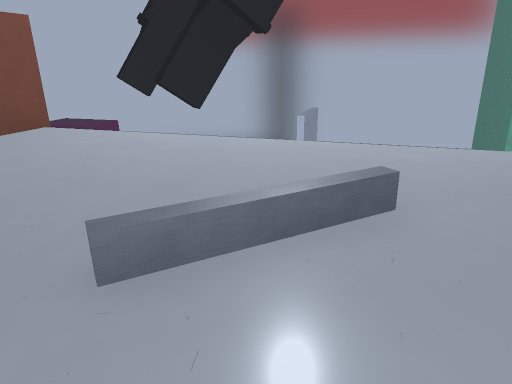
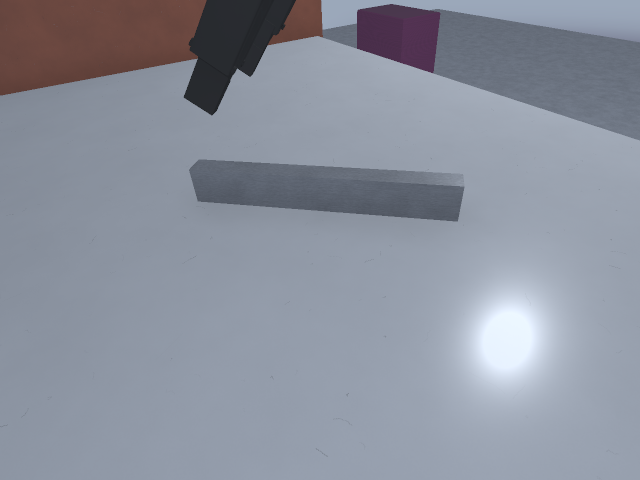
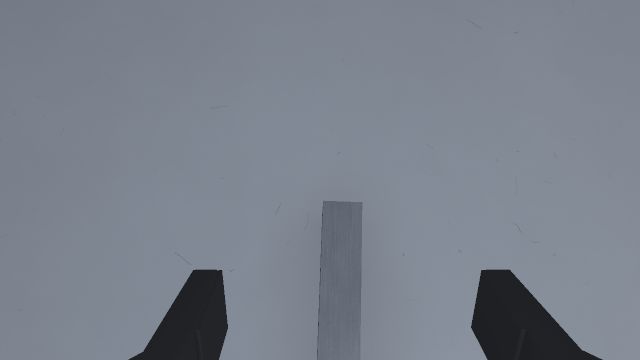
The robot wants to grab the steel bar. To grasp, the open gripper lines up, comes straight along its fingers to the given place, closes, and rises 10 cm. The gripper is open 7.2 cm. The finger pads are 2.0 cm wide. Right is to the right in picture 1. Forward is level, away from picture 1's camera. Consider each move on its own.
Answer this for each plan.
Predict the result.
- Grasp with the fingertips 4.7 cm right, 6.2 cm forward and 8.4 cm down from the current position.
A finger hits the steel bar on the way in.
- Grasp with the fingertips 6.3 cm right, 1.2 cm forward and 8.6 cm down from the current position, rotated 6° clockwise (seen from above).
It's held firmly, and lifts cleanly.
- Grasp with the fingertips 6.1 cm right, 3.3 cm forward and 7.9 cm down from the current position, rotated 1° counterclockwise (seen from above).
It's held firmly, and lifts cleanly.
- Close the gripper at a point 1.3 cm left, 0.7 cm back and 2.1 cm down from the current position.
The fingers miss it, and close on air.
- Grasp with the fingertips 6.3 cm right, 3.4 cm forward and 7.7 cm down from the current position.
It's held firmly, and lifts cleanly.
